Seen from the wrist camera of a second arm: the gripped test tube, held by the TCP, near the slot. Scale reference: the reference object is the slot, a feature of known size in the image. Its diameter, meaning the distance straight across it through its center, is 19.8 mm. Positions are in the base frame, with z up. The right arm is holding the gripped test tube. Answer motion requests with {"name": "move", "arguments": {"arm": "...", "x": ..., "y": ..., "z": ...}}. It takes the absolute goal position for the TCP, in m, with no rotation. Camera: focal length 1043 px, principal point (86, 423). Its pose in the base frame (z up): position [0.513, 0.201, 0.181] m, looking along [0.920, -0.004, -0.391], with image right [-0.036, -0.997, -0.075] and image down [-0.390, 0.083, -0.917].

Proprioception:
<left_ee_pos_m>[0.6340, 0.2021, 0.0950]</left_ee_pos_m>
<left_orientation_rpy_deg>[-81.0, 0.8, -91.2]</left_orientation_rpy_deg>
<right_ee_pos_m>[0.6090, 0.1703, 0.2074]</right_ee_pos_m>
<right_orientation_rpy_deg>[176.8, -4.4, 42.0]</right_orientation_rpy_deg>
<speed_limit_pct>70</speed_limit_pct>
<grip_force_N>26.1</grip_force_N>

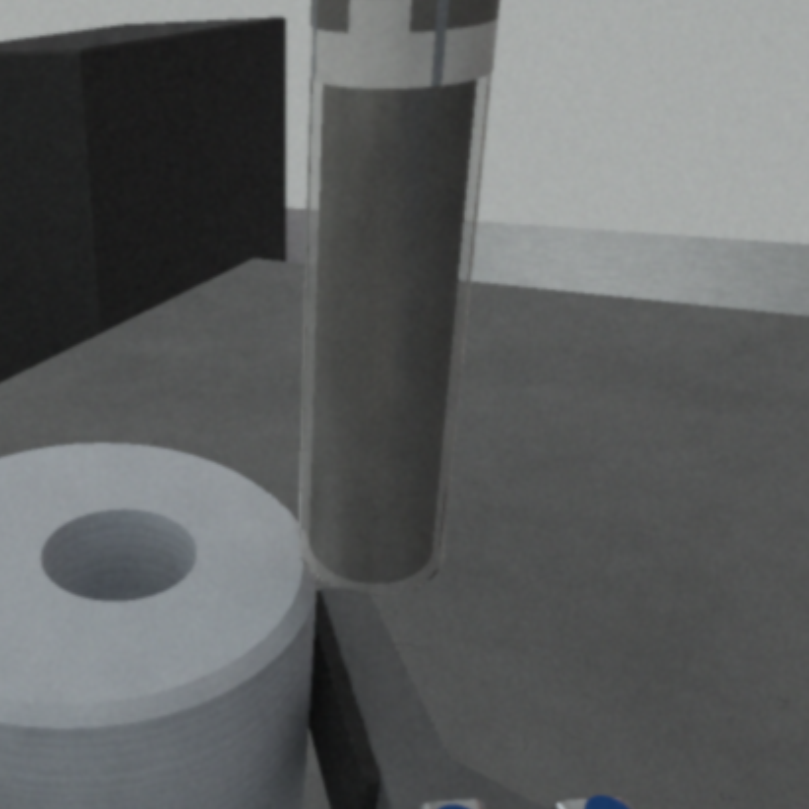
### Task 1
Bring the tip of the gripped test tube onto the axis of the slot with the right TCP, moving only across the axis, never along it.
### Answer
{"name": "move", "arguments": {"arm": "right", "x": 0.6202, "y": 0.1986, "z": 0.2087}}

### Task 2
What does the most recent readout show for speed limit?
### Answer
70%
